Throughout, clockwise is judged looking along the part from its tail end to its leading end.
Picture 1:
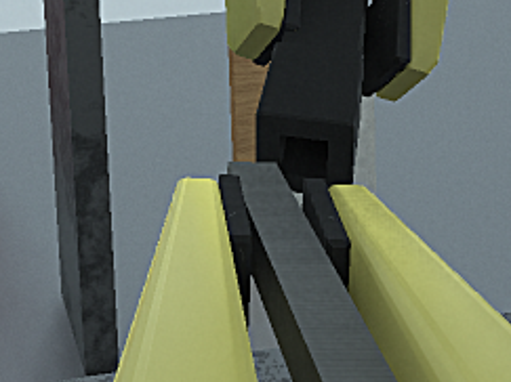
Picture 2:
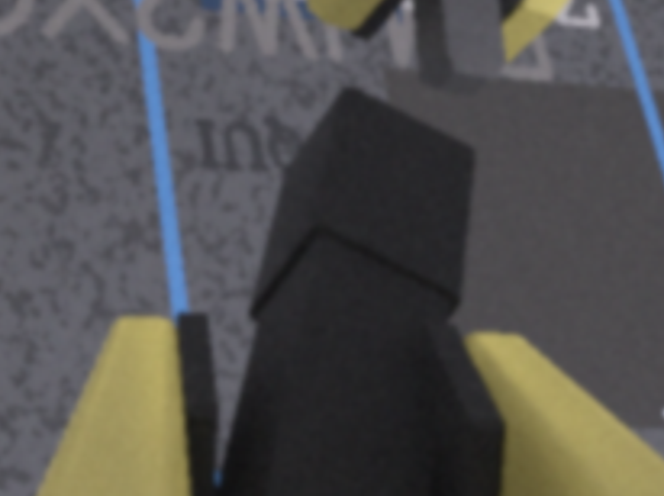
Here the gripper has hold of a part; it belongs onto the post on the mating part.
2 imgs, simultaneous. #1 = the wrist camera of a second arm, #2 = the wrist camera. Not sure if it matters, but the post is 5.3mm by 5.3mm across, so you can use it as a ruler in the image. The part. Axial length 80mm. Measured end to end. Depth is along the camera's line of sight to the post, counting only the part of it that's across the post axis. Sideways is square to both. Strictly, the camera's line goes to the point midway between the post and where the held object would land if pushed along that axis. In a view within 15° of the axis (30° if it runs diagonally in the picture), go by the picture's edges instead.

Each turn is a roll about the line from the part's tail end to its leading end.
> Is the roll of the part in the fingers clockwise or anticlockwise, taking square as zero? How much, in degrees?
clockwise, 22°
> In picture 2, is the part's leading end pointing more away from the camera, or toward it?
away
